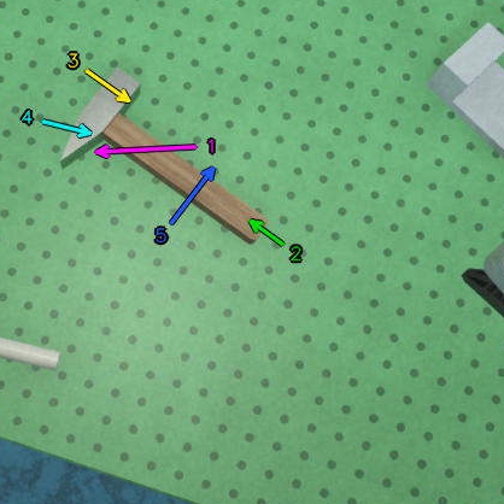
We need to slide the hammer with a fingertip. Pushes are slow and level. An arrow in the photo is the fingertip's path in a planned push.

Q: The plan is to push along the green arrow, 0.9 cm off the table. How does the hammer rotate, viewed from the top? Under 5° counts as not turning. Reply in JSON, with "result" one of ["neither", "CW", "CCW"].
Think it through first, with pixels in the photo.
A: The push goes from (282, 243) to (251, 221).
In the photo, it goes mostly left.
The center of mass is at (110, 120).
The push's line passes through the center of mass.
Pushing left, through the center of mass, slides it with almost no turn.
Answer: {"result": "neither"}
